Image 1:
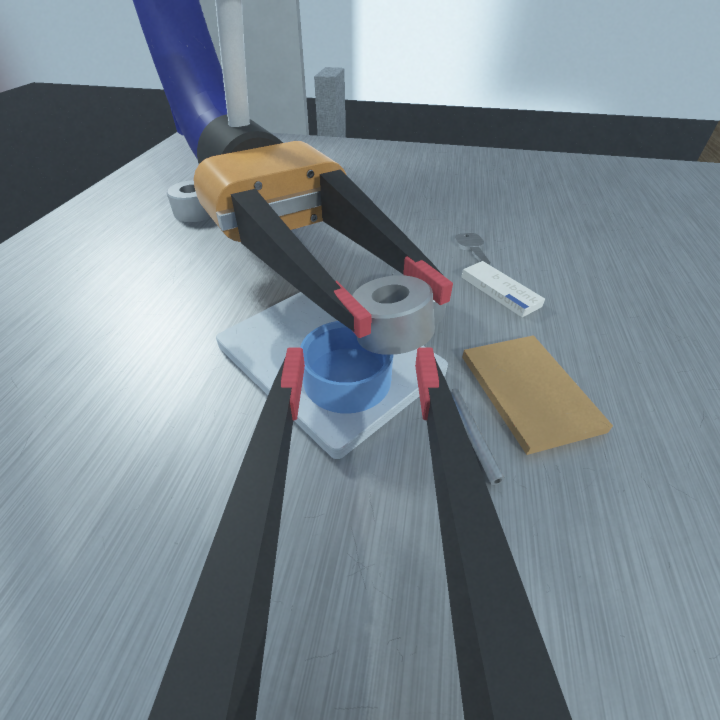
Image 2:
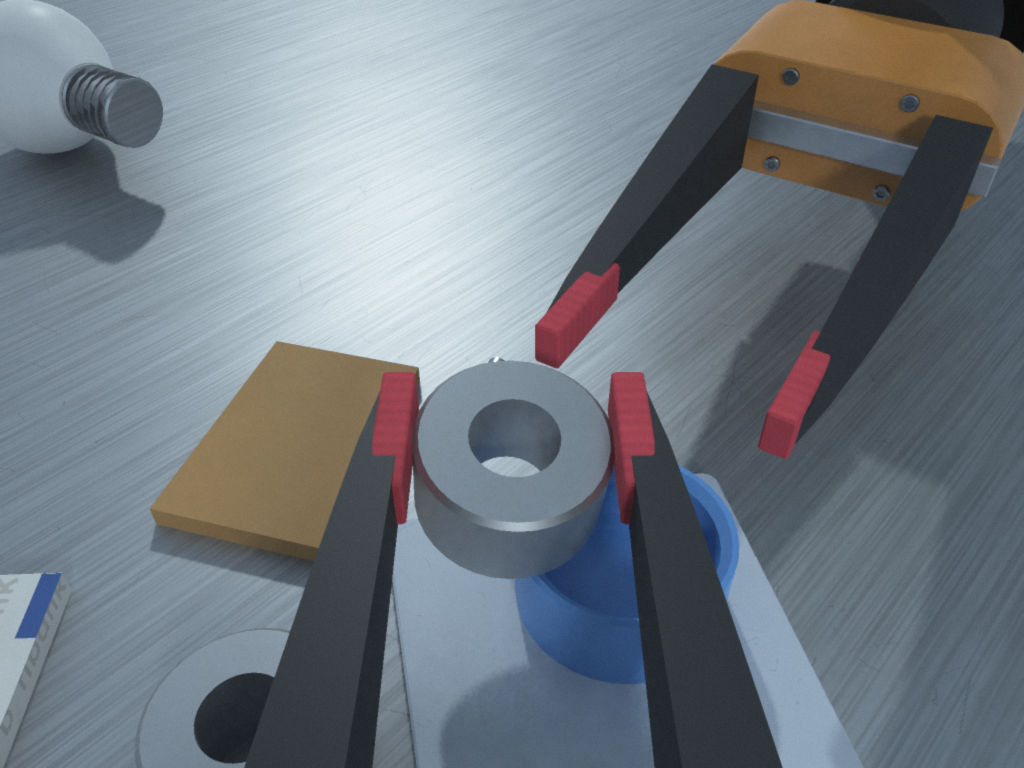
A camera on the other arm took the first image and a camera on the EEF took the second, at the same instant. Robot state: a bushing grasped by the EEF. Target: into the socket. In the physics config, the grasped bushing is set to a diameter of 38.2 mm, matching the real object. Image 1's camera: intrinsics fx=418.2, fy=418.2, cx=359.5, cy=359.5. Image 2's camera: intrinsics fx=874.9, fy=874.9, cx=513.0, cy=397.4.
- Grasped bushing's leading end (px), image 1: [395, 330]
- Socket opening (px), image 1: [346, 350]
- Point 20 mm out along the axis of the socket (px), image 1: [345, 317]
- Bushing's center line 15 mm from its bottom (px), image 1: [391, 304]
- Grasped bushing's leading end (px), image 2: [507, 492]
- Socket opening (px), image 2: [626, 531]
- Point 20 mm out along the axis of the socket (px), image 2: [635, 464]
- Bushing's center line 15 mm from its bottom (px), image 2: [512, 453]
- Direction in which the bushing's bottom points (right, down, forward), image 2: [-0.07, 0.59, 0.80]
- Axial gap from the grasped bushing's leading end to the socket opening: 5.5 mm
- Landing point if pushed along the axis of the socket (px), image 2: [507, 510]
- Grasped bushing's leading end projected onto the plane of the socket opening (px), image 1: [394, 339]

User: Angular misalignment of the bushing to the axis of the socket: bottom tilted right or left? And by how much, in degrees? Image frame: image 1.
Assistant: 10° right

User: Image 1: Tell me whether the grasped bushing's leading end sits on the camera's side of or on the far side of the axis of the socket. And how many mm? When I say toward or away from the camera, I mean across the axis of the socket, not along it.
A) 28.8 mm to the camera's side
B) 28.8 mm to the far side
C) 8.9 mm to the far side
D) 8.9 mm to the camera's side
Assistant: C

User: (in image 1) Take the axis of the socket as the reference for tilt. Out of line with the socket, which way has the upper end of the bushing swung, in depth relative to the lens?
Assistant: Away from the lens

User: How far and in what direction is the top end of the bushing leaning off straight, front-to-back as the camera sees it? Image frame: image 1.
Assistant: 7° away from the camera

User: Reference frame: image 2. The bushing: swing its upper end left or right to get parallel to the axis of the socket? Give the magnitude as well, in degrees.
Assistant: 5° left
